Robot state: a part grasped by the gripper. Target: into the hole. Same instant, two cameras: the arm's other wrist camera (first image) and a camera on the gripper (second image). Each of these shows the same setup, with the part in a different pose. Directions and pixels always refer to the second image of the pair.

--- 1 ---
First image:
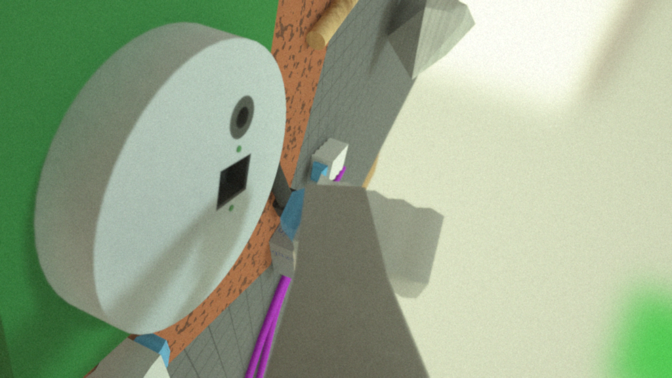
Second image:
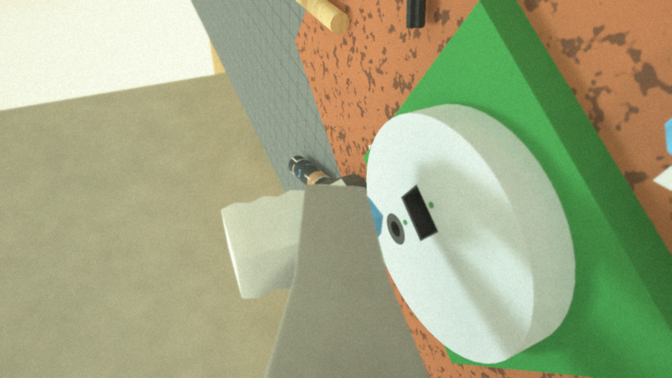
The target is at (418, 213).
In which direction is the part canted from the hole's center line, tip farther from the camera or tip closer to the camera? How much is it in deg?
closer, 2°
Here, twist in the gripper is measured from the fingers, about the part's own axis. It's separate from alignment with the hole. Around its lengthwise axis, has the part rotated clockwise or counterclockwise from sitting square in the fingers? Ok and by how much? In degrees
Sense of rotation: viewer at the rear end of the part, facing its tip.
counterclockwise, 13°
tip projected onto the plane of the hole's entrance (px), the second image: (420, 199)
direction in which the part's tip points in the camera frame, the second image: [0.93, -0.21, 0.31]
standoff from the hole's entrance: 16.1 mm

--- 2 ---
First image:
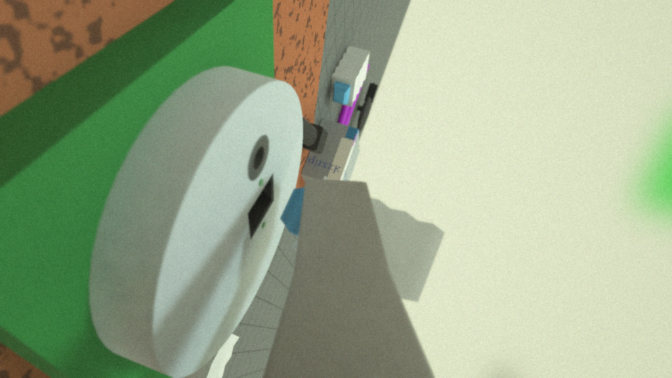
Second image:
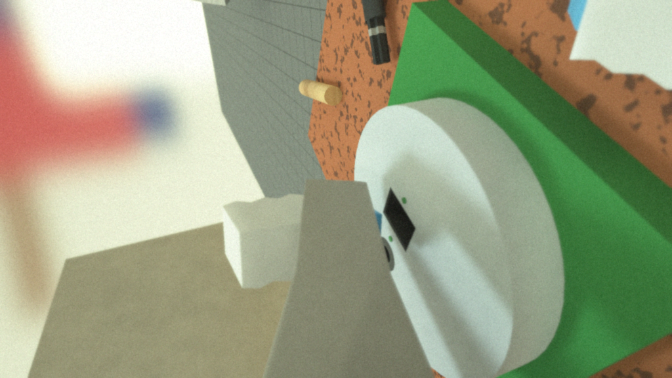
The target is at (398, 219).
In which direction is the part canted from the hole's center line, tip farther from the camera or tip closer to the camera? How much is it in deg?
farther, 8°
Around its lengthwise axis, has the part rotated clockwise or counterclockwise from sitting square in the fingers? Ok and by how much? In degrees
counterclockwise, 30°
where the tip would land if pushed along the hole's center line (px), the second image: (393, 214)
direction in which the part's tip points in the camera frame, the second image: [0.90, -0.11, 0.42]
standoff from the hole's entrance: 6.7 mm

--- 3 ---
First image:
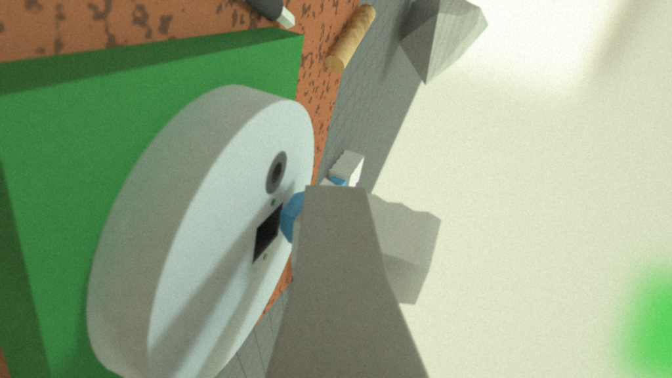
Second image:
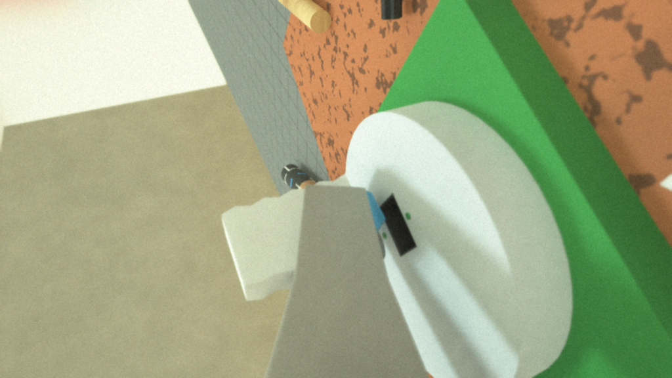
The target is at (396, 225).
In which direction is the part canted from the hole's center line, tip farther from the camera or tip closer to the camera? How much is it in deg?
closer, 1°
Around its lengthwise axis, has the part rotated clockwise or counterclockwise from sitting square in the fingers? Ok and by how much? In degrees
clockwise, 11°
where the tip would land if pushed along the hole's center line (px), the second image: (382, 208)
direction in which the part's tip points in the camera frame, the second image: [0.91, -0.28, 0.31]
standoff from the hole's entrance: 2.1 mm
